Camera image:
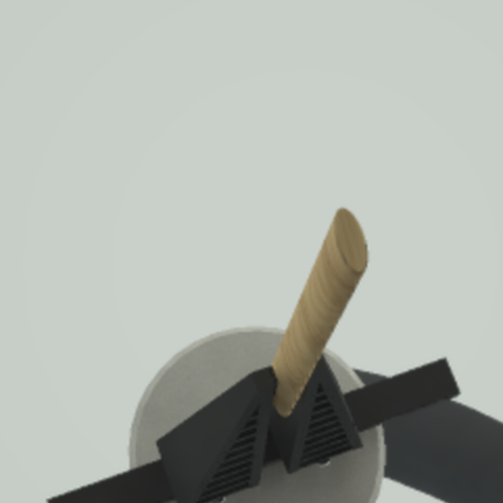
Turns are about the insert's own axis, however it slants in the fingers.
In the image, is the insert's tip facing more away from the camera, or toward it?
toward
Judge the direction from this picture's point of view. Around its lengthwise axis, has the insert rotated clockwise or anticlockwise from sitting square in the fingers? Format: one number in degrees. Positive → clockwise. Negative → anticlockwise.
8
